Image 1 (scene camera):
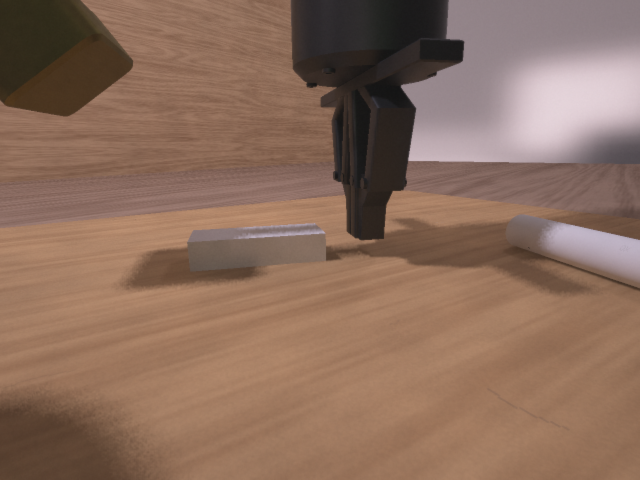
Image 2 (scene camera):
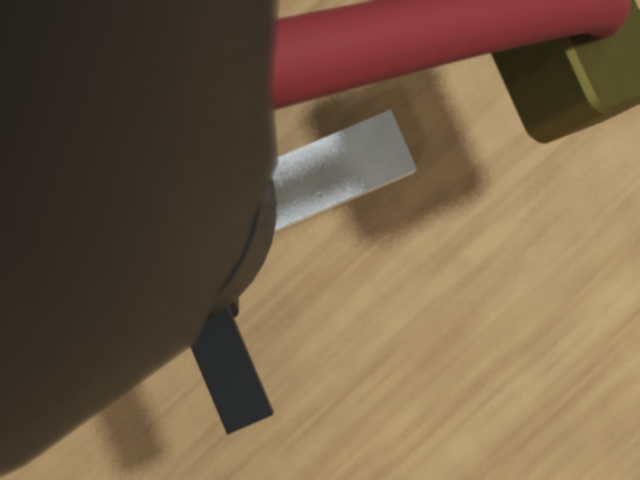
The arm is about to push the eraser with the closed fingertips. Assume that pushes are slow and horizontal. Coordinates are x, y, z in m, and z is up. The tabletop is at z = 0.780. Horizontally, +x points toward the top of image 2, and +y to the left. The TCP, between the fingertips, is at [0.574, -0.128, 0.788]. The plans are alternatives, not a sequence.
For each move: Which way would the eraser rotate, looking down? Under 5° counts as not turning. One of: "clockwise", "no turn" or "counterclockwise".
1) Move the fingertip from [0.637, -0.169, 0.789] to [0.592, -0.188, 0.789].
clockwise
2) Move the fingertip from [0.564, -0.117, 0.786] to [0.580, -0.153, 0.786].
no turn
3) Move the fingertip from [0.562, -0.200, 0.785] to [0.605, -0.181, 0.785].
counterclockwise
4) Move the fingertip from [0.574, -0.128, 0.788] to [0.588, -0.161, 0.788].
no turn
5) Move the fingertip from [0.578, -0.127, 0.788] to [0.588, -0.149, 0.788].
no turn
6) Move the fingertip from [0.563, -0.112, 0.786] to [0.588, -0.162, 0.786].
no turn
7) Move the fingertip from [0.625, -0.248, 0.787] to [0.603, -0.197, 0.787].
no turn
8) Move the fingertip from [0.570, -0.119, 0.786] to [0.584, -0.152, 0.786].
no turn
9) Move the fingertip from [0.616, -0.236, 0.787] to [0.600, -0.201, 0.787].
no turn
